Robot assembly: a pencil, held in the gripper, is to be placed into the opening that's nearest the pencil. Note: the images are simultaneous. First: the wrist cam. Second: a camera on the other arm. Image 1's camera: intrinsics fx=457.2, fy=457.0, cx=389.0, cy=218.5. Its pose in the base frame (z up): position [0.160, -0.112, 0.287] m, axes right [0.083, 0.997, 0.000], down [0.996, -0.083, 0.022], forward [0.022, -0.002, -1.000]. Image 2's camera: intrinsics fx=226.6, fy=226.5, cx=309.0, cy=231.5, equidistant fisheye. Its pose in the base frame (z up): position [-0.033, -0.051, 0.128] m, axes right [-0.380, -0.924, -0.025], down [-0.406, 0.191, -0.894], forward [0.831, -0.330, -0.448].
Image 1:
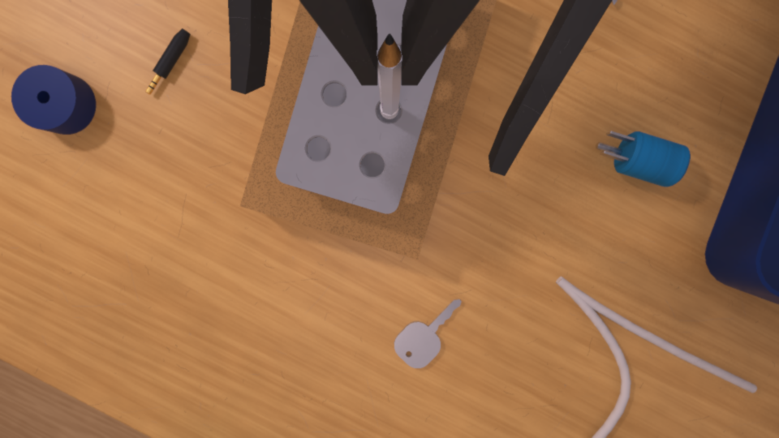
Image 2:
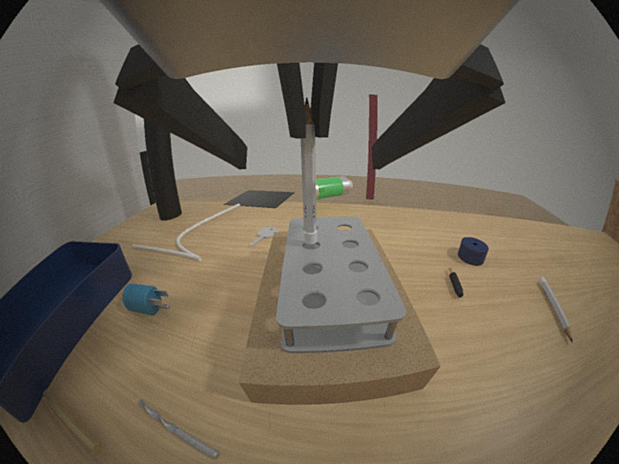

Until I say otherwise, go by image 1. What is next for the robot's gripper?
It's lined up and straight, so slide it straight in.
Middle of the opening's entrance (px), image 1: (388, 110)
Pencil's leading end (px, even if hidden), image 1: (389, 110)
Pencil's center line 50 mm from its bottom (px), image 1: (389, 84)
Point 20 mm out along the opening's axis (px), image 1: (388, 101)
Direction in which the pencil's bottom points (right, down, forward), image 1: [0.00, -0.02, 1.00]
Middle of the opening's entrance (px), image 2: (311, 244)
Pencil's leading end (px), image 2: (310, 242)
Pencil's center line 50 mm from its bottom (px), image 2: (308, 178)
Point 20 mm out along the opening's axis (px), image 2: (310, 221)
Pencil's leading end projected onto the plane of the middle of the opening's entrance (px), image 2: (310, 244)
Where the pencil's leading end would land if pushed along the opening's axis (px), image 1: (389, 111)
